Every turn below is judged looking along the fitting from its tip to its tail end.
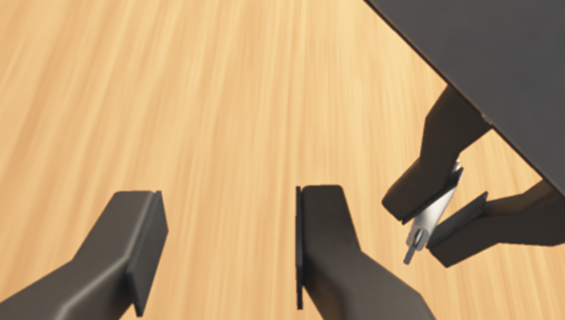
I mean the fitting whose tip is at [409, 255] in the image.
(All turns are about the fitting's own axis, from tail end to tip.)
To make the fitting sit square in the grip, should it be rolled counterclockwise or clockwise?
Clockwise

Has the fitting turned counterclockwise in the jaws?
Yes
